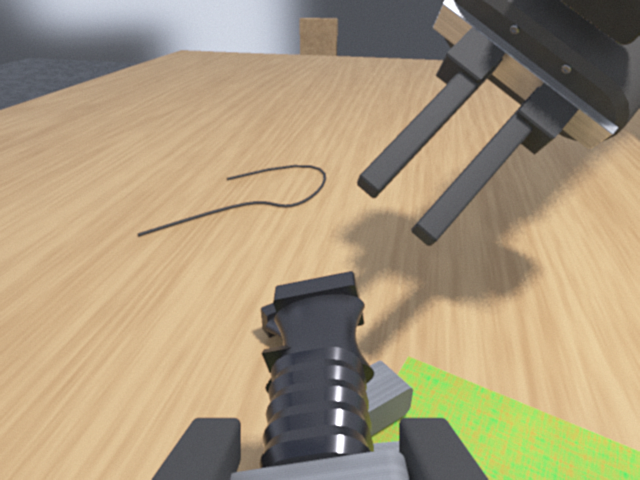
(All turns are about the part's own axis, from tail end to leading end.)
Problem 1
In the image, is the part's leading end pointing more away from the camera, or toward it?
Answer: Away
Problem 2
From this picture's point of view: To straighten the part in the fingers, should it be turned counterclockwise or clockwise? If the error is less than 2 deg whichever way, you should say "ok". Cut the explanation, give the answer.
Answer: Clockwise
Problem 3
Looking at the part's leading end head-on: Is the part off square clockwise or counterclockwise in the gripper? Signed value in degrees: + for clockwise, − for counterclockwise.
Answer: +13
